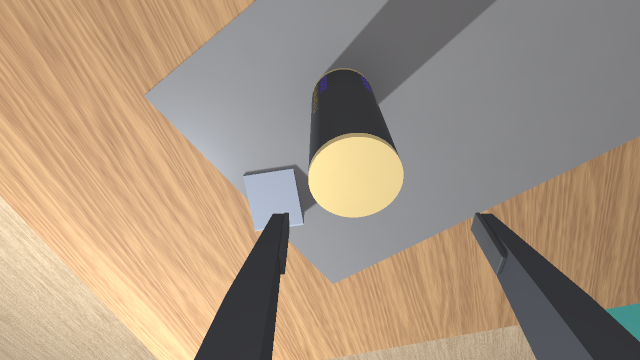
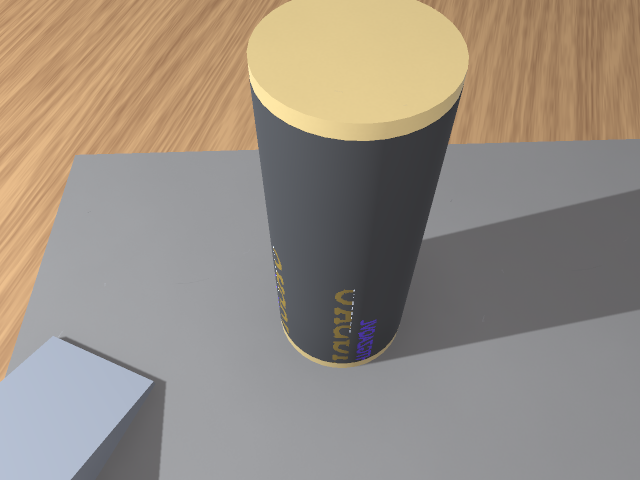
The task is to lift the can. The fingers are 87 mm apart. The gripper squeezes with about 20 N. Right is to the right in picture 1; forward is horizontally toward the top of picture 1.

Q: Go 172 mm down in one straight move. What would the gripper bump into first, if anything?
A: The can
